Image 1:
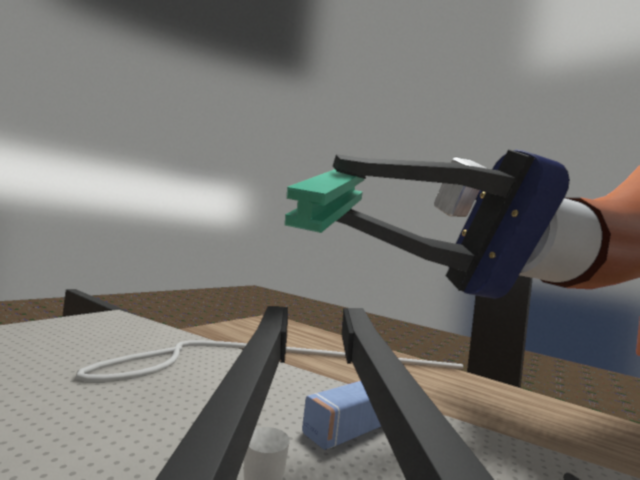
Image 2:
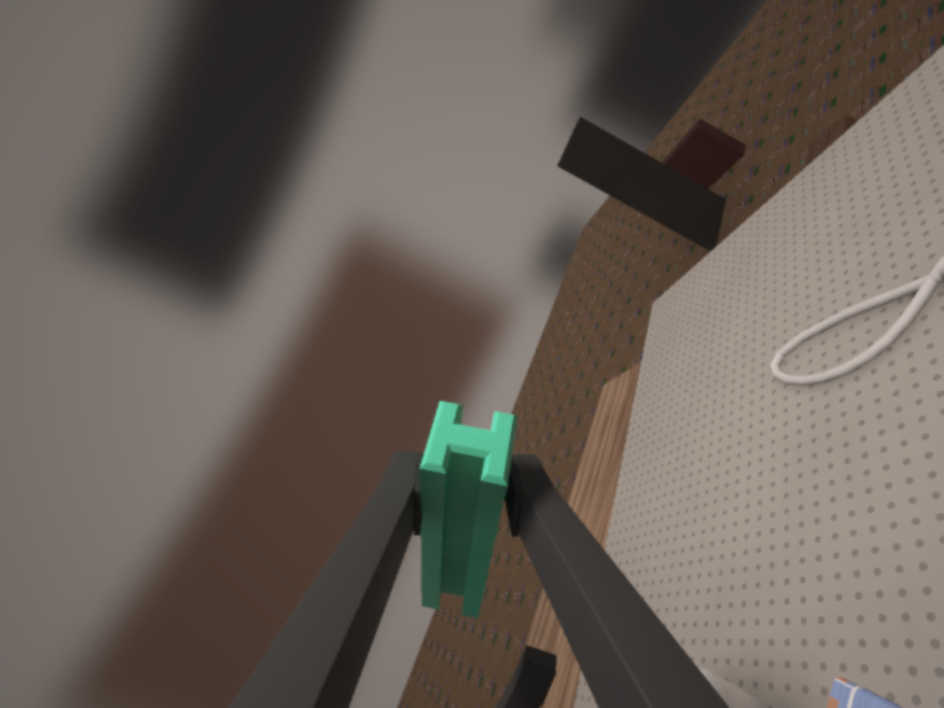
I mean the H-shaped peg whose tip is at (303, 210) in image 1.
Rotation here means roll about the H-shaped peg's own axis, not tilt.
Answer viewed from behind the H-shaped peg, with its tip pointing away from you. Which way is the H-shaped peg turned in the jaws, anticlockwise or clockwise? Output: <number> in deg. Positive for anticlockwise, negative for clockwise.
-11
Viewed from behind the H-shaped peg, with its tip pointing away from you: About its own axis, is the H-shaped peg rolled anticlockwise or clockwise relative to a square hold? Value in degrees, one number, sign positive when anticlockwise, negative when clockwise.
-11
